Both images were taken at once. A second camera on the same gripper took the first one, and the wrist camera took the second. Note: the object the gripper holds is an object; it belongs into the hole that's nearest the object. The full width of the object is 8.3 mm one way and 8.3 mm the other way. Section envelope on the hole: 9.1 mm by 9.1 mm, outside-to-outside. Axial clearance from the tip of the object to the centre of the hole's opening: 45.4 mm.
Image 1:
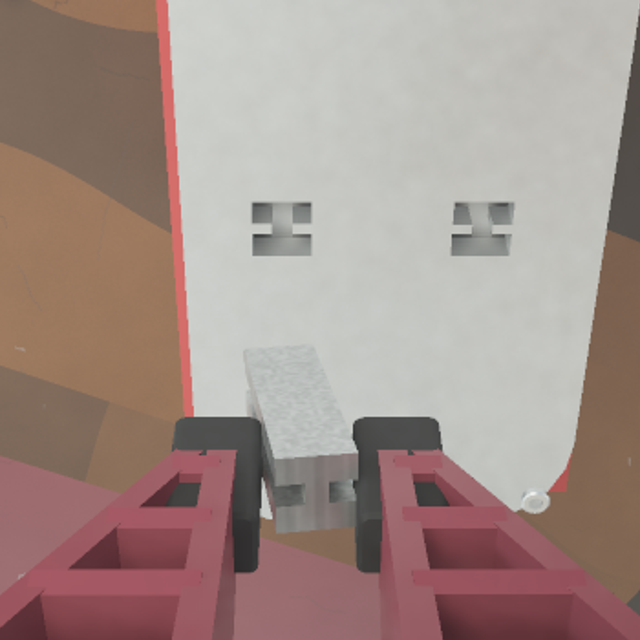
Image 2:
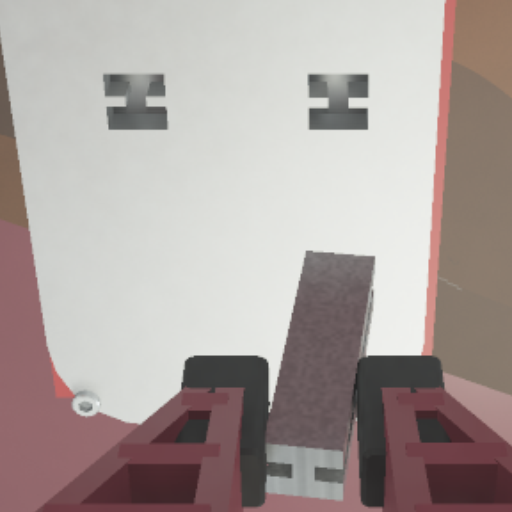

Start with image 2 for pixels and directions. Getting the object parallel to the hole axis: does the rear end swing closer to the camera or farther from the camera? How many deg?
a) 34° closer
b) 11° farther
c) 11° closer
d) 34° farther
c
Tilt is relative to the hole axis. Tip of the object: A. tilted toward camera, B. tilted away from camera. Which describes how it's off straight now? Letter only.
A
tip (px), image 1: [279, 378]
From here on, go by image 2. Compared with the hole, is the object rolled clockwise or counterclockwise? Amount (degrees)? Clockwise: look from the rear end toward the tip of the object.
0°
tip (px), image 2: [340, 279]
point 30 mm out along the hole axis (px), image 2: [342, 196]
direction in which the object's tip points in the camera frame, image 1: [-0.15, -0.40, 0.90]
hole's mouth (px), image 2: [338, 102]
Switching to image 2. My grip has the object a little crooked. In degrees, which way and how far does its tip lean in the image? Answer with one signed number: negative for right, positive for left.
-9°
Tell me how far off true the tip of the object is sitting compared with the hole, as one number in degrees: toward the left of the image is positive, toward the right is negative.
-9°
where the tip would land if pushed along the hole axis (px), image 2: [334, 121]
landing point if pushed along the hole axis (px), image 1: [284, 210]
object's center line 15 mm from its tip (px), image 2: [323, 368]
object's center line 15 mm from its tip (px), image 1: [296, 430]
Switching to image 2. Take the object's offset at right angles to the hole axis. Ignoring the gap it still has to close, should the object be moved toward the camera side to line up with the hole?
Yes
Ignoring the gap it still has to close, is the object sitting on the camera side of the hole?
No
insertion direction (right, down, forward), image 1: [-0.01, -0.57, 0.82]
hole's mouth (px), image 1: [281, 229]
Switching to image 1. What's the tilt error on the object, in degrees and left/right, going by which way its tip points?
8° left
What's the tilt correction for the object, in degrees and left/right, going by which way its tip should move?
8° right
